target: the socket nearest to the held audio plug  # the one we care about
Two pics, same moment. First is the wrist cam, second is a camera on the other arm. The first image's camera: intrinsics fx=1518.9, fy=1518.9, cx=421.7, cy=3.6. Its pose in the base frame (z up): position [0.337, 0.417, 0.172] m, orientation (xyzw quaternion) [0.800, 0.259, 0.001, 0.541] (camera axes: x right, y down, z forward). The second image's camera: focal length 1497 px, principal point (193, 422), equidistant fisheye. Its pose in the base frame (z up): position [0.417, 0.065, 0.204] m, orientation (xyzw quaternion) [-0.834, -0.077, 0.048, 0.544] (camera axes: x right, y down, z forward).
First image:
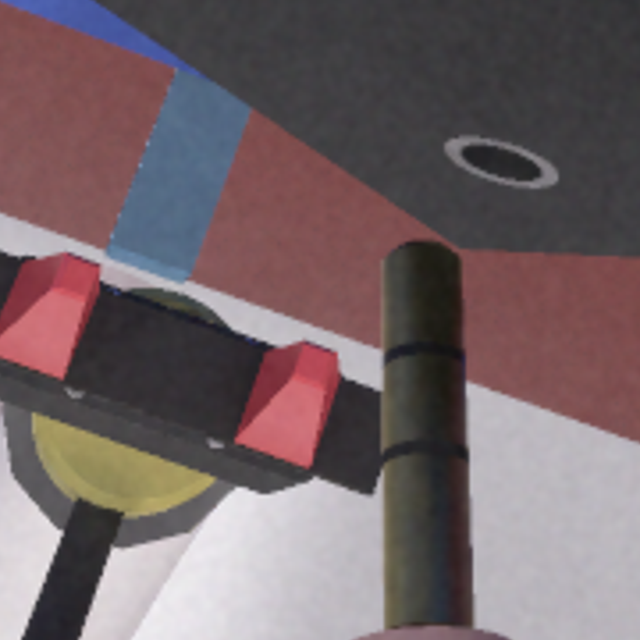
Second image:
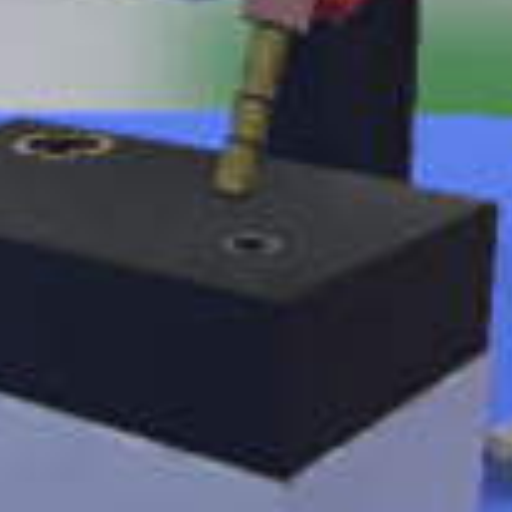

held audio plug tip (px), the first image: (421, 252)
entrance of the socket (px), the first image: (501, 162)
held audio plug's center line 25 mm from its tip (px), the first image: (428, 573)
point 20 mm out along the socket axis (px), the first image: (433, 400)
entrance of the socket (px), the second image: (251, 244)
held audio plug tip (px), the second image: (230, 196)
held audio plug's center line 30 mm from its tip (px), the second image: (272, 25)
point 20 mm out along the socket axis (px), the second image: (253, 130)
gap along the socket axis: 0.009 m
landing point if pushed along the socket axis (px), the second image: (229, 247)
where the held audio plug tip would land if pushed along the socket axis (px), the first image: (452, 151)
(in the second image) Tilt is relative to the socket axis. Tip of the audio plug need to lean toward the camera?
No
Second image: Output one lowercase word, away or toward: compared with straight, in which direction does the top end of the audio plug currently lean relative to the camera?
away
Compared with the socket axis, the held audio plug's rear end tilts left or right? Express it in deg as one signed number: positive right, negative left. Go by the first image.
16
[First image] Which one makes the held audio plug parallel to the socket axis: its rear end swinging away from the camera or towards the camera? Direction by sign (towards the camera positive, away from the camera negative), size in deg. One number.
-12
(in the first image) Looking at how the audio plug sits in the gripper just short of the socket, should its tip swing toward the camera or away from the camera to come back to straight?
Its tip should swing 12° toward the camera.
